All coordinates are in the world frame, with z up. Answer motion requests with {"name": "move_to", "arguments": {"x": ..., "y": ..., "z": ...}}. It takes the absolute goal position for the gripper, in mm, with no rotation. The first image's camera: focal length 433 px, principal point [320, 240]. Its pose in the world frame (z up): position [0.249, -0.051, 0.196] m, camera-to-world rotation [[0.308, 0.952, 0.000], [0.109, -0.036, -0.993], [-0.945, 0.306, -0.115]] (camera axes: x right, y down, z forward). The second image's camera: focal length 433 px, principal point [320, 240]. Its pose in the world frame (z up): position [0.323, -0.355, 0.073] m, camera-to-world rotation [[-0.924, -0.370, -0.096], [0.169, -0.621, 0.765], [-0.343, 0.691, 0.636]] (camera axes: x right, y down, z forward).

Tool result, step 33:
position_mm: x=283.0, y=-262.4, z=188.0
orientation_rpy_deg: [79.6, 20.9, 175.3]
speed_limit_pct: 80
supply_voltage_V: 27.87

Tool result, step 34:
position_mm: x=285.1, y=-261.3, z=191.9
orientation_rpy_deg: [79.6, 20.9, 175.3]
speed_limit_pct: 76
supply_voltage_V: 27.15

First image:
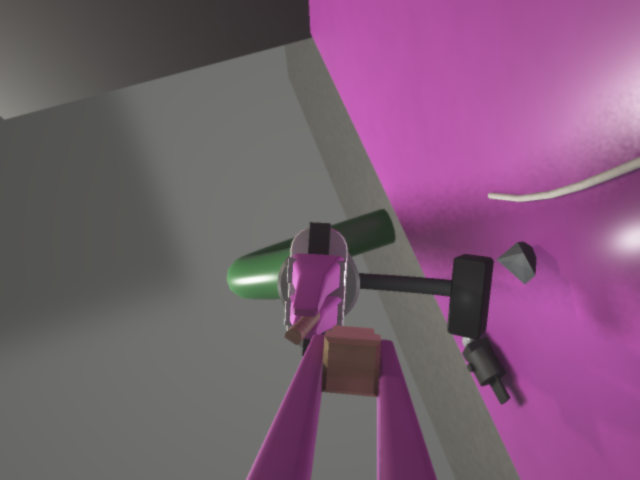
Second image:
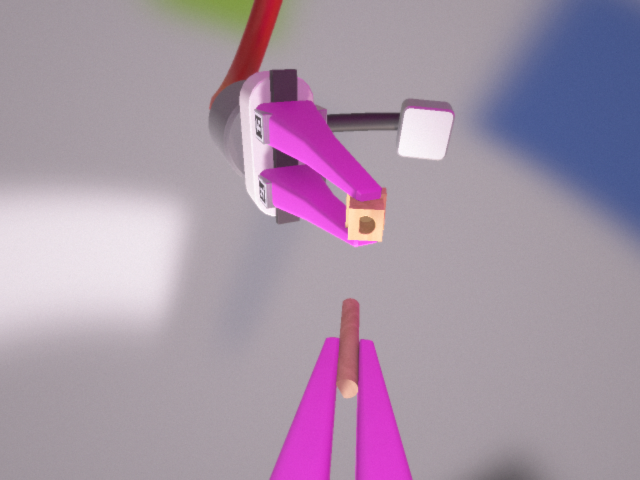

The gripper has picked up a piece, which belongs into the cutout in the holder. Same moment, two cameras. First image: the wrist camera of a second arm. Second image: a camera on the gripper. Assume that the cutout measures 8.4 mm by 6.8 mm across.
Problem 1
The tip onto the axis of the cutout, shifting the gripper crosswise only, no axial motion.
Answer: {"name": "move_to", "arguments": {"x": 289.9, "y": -256.1, "z": 167.4}}
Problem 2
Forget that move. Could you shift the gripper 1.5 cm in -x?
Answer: {"name": "move_to", "arguments": {"x": 270.1, "y": -261.3, "z": 191.9}}
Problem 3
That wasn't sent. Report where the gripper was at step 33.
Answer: x=283.0, y=-262.4, z=188.0
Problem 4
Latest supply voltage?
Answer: 27.15 V
